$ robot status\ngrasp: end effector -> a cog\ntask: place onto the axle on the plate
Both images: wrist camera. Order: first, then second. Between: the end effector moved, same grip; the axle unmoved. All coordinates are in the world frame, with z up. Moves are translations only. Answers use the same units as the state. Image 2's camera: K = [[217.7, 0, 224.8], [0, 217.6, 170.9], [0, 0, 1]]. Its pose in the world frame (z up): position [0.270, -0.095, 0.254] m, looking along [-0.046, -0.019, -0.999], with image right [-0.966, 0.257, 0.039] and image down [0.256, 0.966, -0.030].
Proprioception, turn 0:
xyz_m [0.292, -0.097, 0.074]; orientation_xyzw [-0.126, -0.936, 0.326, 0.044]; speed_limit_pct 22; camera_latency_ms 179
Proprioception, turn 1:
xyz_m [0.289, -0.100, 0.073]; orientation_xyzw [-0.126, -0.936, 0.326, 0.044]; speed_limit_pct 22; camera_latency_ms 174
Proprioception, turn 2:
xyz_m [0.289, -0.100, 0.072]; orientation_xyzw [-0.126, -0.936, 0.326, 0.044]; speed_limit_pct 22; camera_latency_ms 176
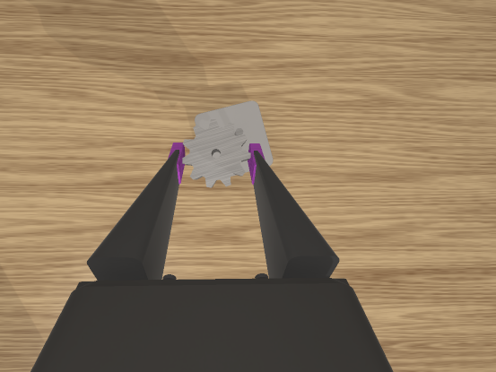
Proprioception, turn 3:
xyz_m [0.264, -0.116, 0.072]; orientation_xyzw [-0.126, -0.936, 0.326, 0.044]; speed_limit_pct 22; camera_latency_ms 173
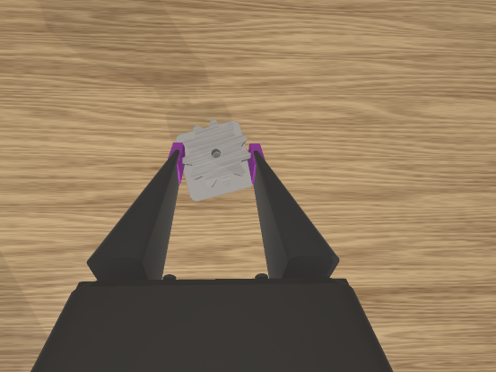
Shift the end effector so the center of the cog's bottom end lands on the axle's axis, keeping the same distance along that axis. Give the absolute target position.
[0.264, -0.116, 0.072]
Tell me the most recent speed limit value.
22%
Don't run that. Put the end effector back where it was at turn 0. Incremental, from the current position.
[0.028, 0.019, 0.002]
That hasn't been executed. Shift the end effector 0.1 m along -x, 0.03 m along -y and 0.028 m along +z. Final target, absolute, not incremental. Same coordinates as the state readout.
[0.164, -0.146, 0.100]
